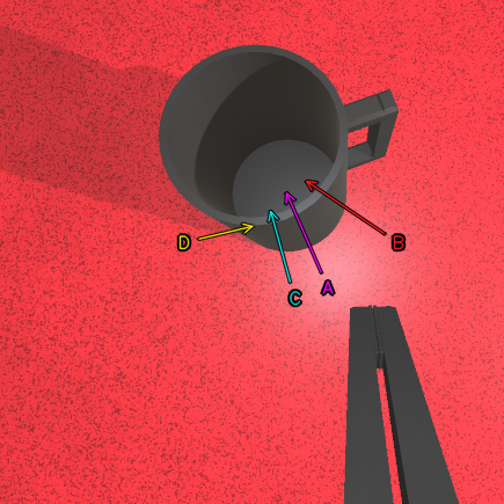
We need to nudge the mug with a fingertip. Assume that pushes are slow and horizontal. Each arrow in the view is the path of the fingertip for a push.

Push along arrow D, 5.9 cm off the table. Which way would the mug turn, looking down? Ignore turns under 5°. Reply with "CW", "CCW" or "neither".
CCW

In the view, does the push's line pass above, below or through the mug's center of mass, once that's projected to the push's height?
Below it

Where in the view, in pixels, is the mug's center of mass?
[286, 171]

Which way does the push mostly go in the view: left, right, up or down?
right
